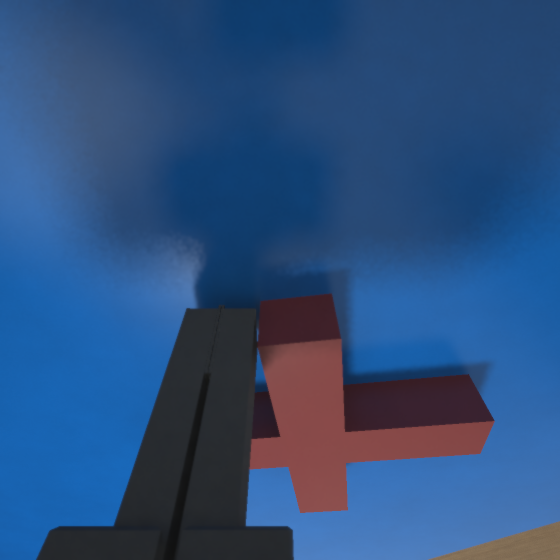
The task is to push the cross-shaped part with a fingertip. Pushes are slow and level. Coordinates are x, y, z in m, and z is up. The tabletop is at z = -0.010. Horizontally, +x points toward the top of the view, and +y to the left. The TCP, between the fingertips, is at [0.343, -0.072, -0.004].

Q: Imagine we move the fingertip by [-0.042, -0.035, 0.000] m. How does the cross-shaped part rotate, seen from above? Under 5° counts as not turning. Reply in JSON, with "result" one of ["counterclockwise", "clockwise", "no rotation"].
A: {"result": "clockwise"}

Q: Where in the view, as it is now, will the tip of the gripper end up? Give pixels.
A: [309, 392]

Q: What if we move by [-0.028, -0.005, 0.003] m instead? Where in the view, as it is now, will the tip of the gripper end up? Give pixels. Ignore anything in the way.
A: [242, 379]

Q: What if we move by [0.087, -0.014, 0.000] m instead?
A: [247, 48]

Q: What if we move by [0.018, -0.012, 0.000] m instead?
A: [255, 289]

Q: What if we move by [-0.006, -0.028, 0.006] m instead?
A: [297, 347]
